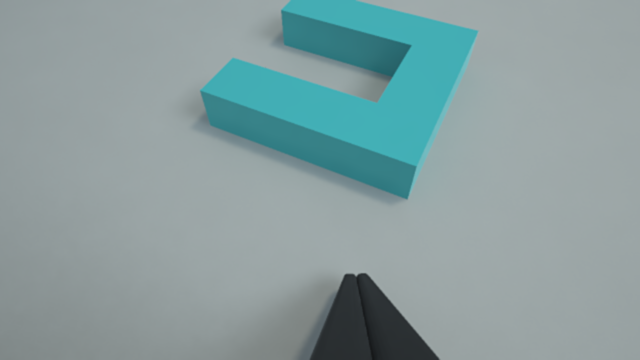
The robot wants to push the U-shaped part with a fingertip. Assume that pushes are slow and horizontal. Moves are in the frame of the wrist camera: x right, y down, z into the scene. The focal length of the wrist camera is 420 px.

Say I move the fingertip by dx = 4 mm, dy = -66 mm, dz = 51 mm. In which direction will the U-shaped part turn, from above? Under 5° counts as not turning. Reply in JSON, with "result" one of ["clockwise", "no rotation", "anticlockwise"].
{"result": "no rotation"}

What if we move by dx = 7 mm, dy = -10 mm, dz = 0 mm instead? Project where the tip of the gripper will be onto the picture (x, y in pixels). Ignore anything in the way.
[380, 247]

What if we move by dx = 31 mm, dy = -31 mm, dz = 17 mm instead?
[447, 175]
